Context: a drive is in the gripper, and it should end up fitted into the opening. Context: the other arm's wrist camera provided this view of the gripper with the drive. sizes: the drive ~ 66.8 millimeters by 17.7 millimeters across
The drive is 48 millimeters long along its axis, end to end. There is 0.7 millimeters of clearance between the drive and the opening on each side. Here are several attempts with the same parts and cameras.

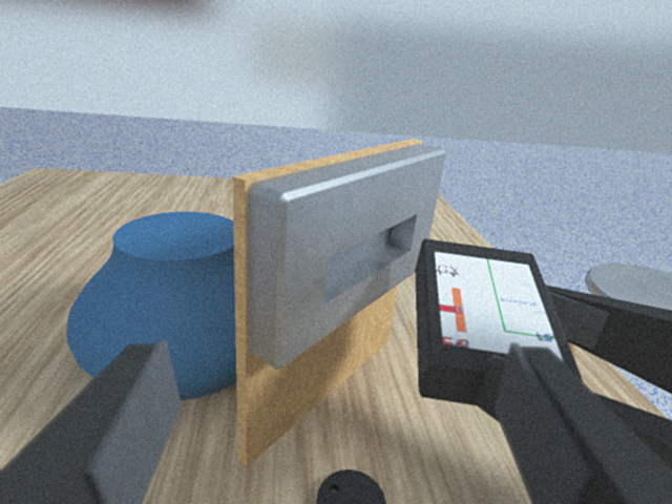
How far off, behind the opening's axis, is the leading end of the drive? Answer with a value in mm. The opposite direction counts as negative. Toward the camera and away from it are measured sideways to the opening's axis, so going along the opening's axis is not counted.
-2.0
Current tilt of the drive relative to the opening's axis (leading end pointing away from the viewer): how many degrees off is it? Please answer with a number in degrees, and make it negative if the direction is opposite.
-28
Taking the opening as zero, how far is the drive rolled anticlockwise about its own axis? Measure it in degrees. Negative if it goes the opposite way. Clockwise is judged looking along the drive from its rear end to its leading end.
+12
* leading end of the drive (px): (420, 307)
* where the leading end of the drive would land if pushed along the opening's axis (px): (362, 281)

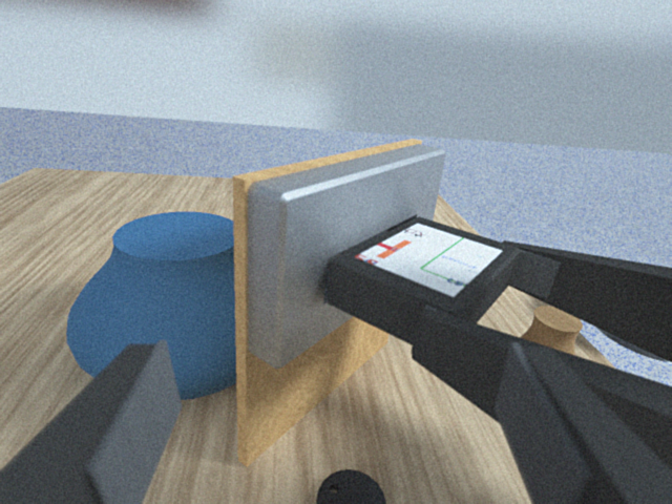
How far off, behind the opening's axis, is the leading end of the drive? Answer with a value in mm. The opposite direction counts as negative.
0.0
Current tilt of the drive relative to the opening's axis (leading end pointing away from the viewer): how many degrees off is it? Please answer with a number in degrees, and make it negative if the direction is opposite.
0
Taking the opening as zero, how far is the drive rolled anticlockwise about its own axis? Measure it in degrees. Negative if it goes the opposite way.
0
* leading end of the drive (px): (376, 254)
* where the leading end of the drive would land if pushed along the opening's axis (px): (376, 253)

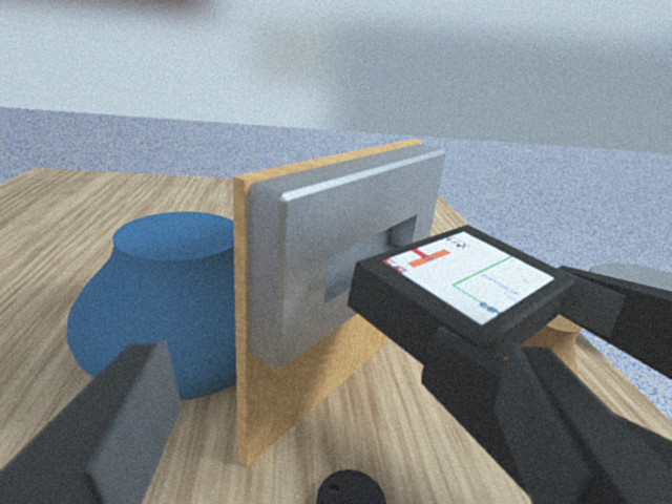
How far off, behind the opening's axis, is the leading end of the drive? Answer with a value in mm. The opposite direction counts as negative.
-5.3
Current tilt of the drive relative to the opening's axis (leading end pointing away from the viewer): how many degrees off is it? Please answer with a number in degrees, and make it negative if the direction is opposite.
+7
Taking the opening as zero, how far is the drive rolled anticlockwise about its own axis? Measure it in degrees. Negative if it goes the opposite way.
0
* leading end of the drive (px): (411, 259)
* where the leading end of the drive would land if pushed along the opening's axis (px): (373, 245)

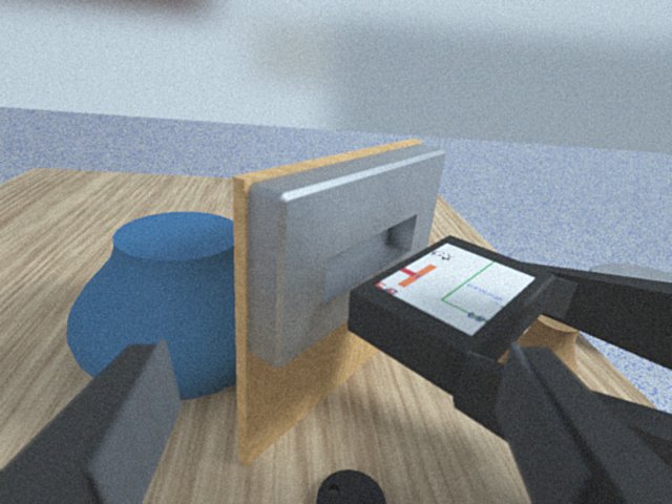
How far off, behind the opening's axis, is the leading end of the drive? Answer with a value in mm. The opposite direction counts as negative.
+4.2
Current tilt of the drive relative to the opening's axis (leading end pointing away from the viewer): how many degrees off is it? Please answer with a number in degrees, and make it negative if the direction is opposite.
+6
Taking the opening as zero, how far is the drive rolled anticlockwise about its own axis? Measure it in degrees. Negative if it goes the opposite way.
+4
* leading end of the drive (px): (401, 276)
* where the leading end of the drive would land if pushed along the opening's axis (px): (375, 266)

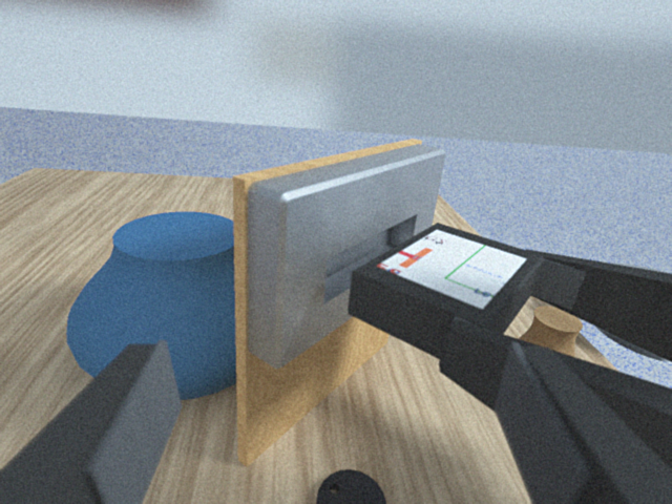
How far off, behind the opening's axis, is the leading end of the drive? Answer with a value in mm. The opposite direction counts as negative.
0.0
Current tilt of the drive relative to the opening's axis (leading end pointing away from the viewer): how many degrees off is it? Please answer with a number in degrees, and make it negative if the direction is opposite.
0
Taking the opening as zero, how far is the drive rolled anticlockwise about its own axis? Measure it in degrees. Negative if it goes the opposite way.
0
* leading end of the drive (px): (395, 261)
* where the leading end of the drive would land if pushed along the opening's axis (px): (375, 254)

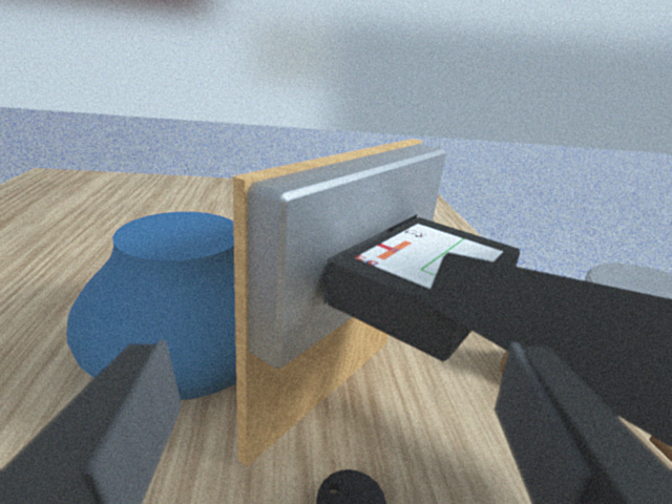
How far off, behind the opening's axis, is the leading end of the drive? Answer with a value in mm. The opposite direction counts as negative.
-0.5
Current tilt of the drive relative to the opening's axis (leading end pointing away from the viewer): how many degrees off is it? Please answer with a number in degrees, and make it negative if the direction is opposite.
0
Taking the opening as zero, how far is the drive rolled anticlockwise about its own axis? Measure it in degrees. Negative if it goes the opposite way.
0
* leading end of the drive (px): (376, 254)
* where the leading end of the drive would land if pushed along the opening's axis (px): (375, 254)

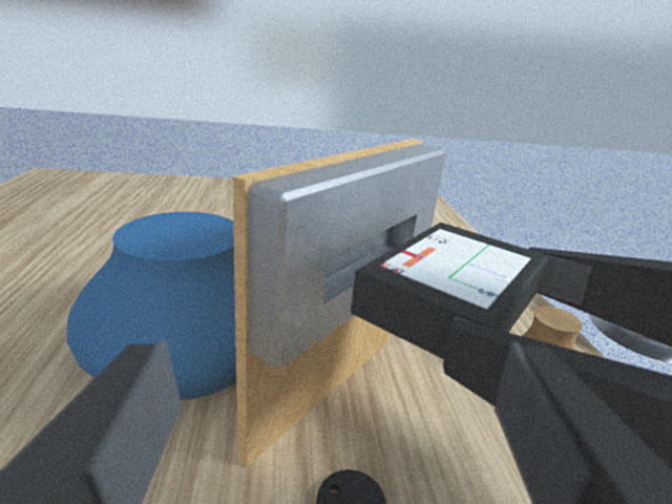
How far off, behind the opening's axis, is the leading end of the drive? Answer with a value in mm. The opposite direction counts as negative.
-0.3
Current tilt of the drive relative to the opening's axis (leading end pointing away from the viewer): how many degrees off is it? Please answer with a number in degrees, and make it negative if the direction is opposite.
0
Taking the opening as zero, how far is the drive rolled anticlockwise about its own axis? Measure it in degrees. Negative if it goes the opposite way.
0
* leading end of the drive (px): (398, 261)
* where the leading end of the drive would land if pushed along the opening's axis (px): (376, 252)

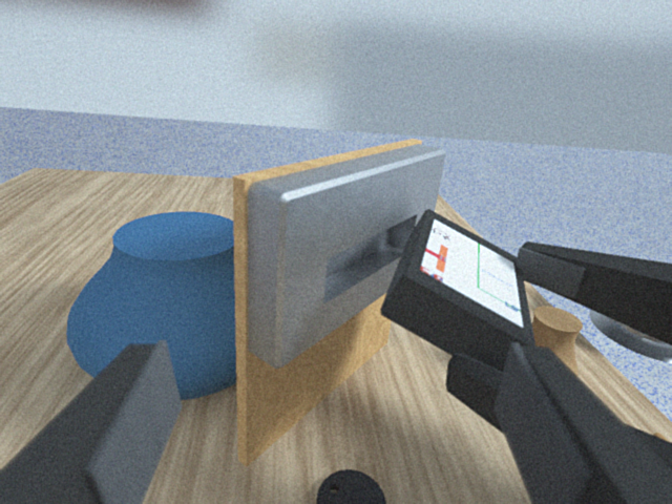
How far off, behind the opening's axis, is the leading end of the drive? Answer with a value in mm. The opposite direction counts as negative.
-3.5
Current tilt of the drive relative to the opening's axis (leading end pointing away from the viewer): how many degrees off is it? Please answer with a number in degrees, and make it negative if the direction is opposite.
-27
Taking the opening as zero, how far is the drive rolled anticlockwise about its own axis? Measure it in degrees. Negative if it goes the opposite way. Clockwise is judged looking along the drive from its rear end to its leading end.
-2
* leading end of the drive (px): (405, 252)
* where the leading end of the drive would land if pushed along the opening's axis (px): (376, 241)
